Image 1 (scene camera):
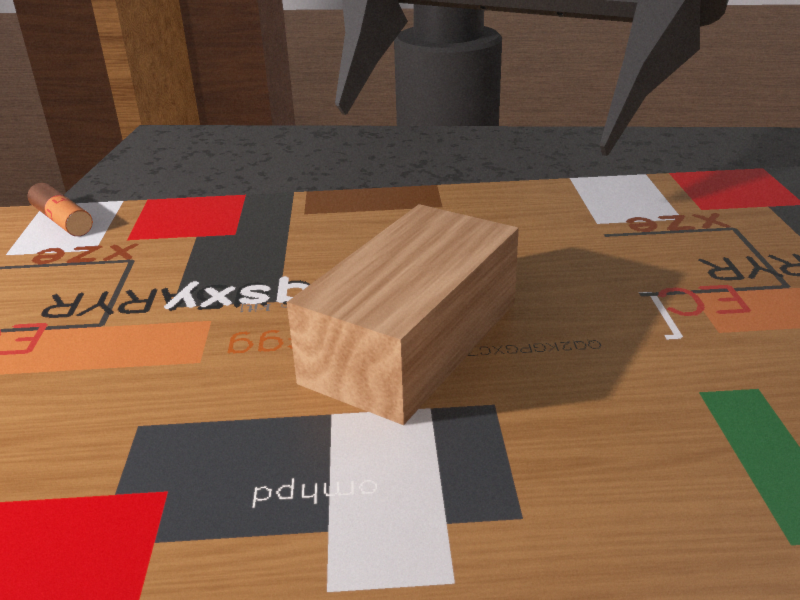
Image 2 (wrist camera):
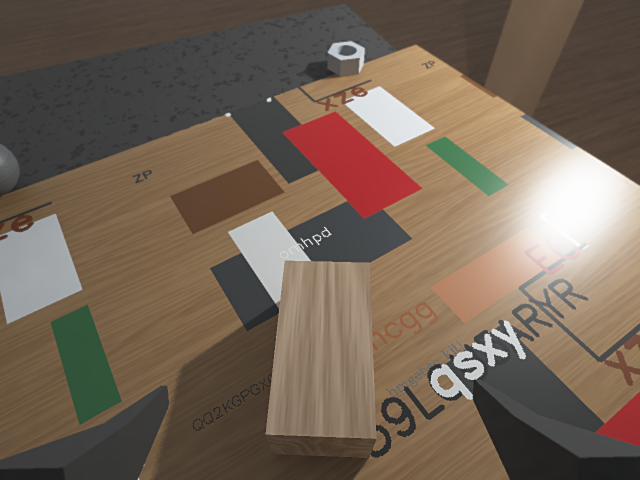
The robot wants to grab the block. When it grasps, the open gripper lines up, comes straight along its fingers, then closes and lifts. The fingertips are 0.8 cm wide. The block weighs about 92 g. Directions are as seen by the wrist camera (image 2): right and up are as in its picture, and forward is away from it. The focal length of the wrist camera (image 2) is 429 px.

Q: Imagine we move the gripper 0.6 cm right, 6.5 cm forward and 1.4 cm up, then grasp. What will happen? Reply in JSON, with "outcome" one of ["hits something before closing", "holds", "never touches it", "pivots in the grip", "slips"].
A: {"outcome": "holds"}

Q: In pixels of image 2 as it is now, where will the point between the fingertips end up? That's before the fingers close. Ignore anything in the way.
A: [332, 320]

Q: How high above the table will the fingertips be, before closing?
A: 3.3 cm
